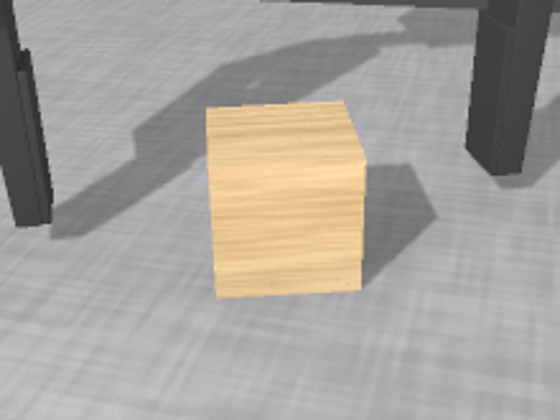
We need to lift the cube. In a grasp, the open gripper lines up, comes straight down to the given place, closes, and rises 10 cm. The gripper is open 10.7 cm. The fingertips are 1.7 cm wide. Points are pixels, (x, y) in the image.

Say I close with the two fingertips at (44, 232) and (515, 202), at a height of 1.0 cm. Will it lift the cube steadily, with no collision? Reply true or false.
true
